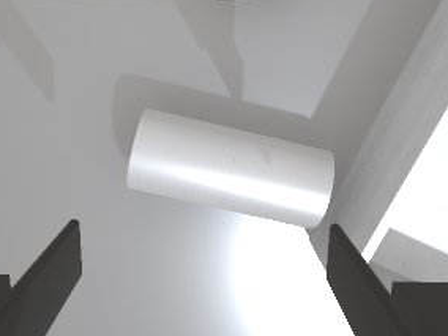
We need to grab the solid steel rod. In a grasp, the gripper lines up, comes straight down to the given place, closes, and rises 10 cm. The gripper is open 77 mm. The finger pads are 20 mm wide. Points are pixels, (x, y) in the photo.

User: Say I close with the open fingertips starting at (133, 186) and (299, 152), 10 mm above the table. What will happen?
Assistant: A finger hits the solid steel rod on the way in.
